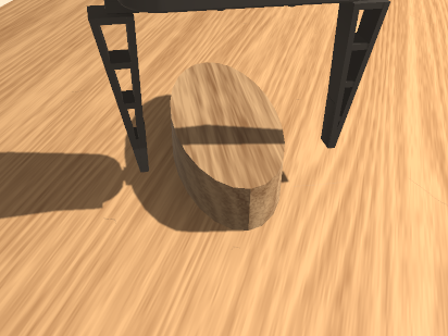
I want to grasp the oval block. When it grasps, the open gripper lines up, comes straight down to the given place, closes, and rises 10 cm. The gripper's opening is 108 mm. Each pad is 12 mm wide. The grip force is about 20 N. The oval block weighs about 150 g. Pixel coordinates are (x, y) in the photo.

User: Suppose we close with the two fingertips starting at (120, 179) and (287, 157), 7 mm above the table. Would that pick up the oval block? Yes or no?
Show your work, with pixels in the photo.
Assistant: Way in: clear.
The fingers overlap it by 23 mm from their tips.
Width at the pads: 66 mm
Once gripped, the pads press on it about 5° from head-on.
Weight: about 150 g
Center of mass: (224, 133), 25 mm horizontally from the middle of where it's gripped
The pads can hold that.
Answer: Yes
